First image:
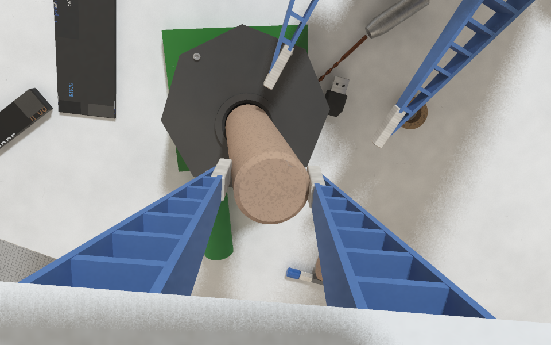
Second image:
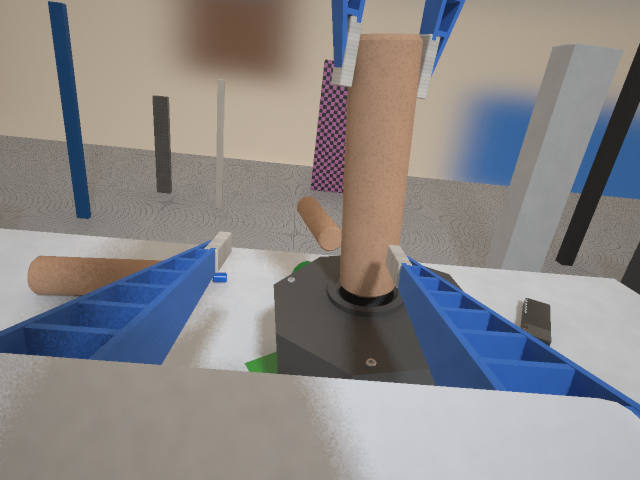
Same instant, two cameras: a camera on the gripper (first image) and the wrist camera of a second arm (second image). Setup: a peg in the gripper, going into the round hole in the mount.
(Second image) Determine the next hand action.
It's lined up and straight, so slide it straight in.
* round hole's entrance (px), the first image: (247, 125)
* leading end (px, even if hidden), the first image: (247, 126)
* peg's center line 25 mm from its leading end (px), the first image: (251, 135)
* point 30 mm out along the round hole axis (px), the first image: (251, 136)
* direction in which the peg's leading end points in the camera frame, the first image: [-0.14, -0.31, 0.94]
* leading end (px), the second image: (366, 284)
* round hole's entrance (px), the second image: (366, 288)
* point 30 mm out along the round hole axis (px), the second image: (370, 236)
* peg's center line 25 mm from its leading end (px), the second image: (370, 241)
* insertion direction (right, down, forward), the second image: [0.00, 0.89, 0.45]
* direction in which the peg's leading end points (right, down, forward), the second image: [-0.01, 0.89, 0.45]
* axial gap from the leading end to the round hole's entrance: 2.6 mm
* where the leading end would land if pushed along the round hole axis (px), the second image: (366, 288)
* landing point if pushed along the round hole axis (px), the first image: (247, 125)
